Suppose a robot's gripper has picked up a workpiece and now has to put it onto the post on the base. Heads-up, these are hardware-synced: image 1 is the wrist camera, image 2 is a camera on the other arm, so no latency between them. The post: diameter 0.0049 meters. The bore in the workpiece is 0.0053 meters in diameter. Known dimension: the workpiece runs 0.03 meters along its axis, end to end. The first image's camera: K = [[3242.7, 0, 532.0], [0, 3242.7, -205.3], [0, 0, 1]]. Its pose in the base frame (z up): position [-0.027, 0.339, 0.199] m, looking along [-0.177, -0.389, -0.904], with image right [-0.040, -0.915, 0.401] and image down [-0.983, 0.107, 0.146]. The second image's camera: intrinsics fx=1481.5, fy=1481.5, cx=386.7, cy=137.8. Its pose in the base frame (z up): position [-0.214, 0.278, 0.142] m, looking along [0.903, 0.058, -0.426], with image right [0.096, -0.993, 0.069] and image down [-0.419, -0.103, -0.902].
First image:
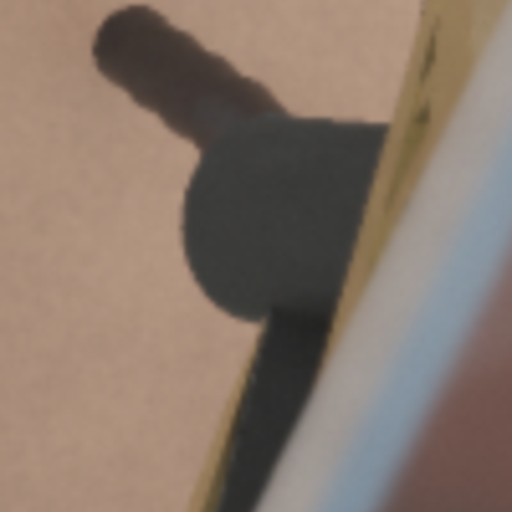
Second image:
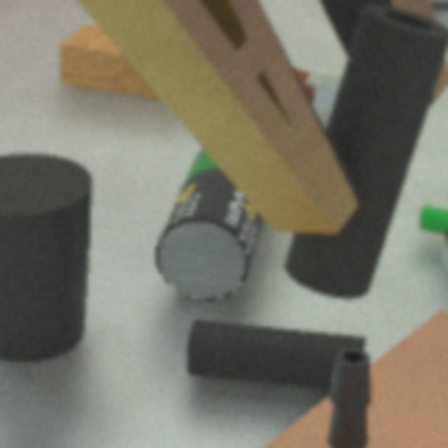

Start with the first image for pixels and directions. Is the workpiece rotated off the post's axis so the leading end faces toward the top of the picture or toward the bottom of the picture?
Down
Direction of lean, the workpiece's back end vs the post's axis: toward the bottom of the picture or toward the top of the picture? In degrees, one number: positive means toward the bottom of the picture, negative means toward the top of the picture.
-10
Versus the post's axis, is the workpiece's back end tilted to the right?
Yes
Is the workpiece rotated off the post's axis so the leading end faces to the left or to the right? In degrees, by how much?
Left, 12°
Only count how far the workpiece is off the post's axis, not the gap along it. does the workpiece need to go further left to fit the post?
no
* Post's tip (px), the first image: [271, 149]
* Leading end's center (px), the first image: [269, 219]
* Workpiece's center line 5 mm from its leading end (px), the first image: [324, 226]
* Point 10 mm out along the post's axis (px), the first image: [340, 200]
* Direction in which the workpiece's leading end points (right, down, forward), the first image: [-0.57, 0.04, 0.82]
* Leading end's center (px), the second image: [326, 279]
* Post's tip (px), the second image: [353, 357]
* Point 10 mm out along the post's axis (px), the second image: [359, 280]
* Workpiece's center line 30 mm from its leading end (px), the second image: [407, 23]
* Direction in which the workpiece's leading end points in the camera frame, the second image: [-0.29, 0.92, 0.28]
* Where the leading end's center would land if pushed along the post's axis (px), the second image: [321, 355]
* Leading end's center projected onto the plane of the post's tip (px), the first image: [204, 166]
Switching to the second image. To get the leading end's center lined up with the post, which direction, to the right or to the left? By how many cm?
Right, 0.4 cm
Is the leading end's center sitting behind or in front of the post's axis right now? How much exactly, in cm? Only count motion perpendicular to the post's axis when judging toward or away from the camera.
0.0 cm
